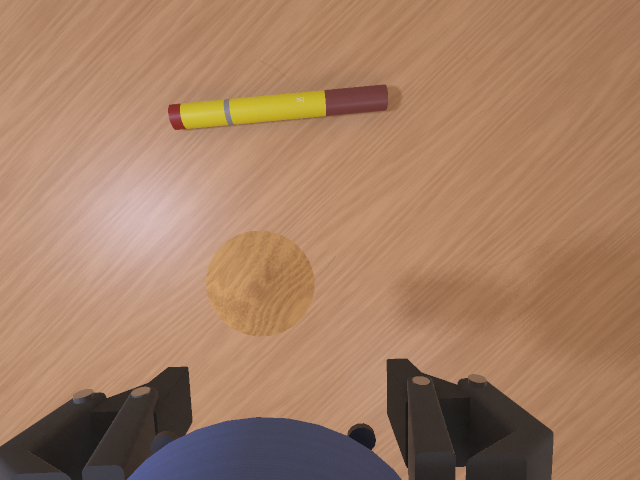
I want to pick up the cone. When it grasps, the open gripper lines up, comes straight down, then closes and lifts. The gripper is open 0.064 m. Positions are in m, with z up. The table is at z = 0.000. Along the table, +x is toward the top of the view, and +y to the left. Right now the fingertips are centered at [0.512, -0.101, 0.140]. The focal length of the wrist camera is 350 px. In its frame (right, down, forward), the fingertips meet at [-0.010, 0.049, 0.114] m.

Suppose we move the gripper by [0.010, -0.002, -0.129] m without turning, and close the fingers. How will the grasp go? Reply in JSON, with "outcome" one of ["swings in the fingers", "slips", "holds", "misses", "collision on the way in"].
{"outcome": "collision on the way in"}

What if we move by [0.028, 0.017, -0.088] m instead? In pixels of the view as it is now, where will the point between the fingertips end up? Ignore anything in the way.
[268, 258]

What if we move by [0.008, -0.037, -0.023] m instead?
[388, 337]
